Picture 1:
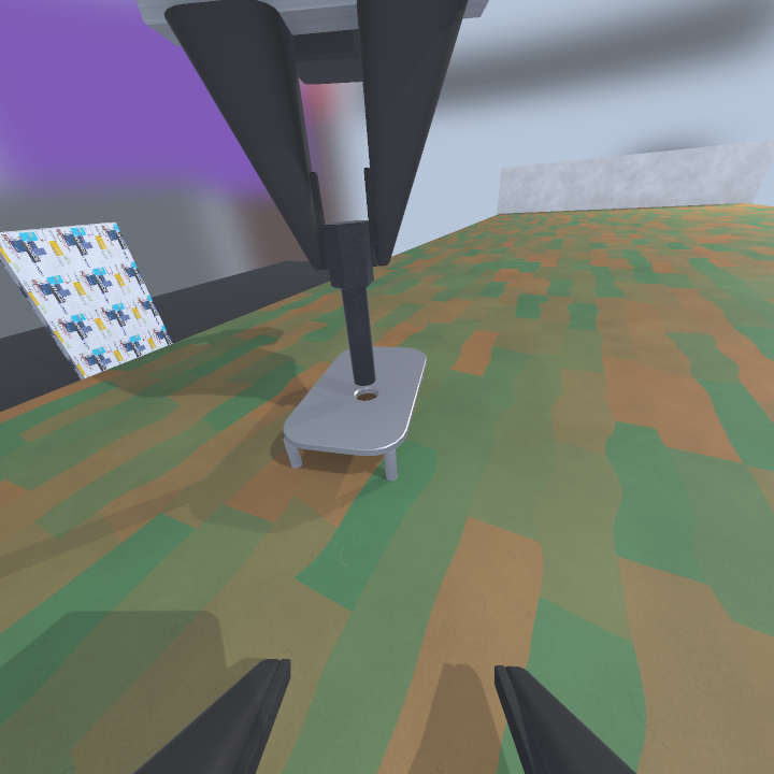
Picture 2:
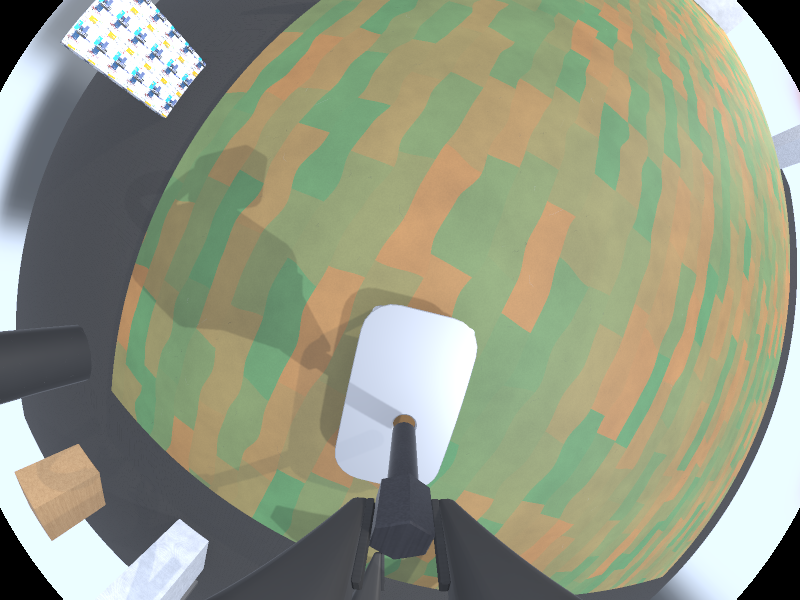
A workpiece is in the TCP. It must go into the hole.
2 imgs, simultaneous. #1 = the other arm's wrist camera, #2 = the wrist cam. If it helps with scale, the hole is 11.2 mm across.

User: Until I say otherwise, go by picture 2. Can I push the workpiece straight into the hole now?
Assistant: Yes. It's lined up and straight, so push it straight in.
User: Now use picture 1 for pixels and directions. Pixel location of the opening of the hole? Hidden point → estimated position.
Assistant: x=366, y=393
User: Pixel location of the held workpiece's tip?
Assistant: x=364, y=380
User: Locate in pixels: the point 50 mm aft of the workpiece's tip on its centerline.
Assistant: x=351, y=274
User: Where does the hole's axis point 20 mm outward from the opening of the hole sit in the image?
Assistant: x=362, y=357
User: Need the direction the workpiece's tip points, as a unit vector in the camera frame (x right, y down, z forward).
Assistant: [0.07, 0.84, 0.53]
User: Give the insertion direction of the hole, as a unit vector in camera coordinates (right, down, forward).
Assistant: [0.07, 0.84, 0.53]
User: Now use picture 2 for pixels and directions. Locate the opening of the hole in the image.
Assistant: x=404, y=425
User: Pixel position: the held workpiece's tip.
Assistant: x=403, y=432
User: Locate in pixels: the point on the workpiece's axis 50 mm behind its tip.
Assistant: x=402, y=500
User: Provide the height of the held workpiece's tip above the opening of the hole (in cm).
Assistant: 0.78 cm
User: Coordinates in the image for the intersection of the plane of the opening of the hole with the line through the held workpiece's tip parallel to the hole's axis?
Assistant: x=404, y=425
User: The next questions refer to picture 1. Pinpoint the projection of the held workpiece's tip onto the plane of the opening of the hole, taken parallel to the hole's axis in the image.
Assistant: x=366, y=393
